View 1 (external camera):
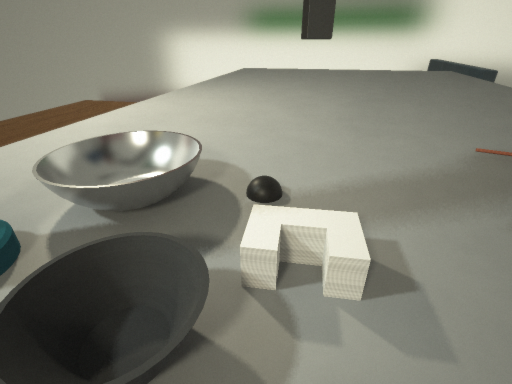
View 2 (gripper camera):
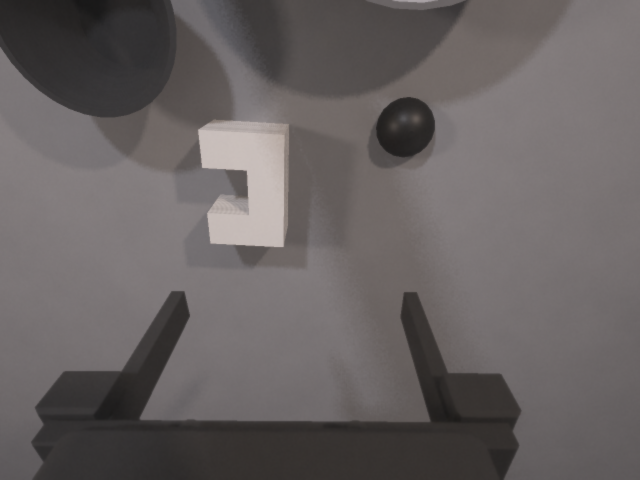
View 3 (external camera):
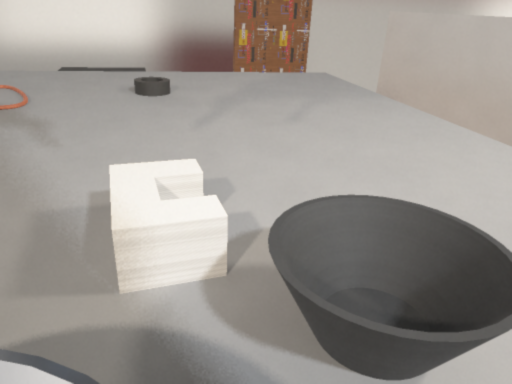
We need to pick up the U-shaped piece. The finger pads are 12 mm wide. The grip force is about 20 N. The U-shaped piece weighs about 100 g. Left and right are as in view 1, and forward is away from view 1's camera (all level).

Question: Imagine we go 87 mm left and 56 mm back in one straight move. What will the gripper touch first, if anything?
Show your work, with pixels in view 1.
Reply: Path of the gripper's tip: (312, 39) to (141, 40)
Height above the table: 149 mm to 149 mm
Nothing is in the way.
Answer: Nothing
